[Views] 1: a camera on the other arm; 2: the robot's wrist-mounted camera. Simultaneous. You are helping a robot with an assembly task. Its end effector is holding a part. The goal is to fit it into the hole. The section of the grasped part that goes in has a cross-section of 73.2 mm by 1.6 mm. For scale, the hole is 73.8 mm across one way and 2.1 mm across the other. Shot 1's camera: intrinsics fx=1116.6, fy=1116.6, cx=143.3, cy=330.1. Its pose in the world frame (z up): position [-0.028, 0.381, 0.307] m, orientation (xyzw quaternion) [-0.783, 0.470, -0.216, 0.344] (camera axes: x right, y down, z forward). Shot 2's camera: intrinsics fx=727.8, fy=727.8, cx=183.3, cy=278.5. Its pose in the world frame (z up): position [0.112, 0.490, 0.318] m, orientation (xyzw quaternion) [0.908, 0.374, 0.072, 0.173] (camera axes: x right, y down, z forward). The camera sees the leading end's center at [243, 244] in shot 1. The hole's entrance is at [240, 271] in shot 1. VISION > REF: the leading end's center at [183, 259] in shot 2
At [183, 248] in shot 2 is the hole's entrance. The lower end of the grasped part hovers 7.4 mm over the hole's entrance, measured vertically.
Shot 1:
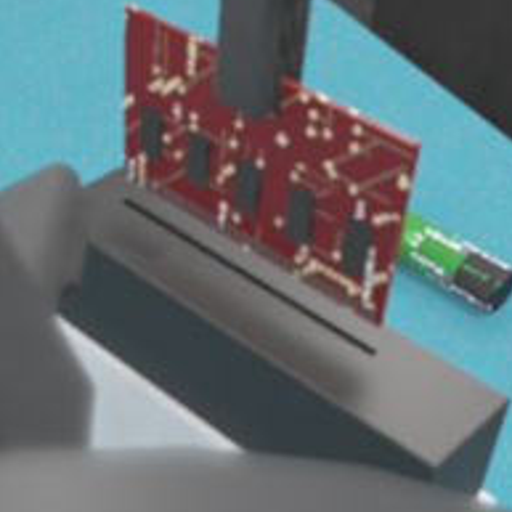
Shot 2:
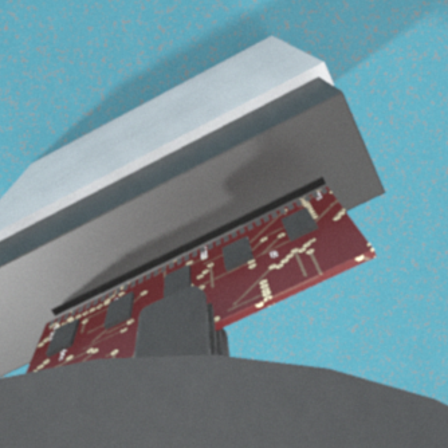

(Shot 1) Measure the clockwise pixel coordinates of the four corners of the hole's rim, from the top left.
[124, 203], [130, 200], [374, 349], [368, 354]
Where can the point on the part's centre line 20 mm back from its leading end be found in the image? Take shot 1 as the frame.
[250, 167]
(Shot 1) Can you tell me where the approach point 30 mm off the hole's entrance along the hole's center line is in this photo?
[250, 156]
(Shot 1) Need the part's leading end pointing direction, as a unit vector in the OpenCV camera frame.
[-0.02, 0.74, 0.67]
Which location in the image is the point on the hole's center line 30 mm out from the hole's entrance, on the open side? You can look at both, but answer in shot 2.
[183, 297]
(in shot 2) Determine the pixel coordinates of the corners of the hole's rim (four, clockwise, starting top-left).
[54, 307], [318, 178], [322, 186], [58, 314]
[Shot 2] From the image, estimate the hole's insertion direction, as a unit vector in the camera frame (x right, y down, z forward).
[0.00, -0.37, 0.93]
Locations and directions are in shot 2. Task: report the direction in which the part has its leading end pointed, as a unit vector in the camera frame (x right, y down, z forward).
[0.00, -0.37, 0.93]
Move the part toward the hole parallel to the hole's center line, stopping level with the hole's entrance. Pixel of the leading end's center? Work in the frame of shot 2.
[183, 249]
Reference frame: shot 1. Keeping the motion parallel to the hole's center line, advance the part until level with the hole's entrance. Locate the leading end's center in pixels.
[240, 271]
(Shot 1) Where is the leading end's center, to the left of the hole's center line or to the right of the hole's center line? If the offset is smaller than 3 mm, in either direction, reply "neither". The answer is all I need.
neither
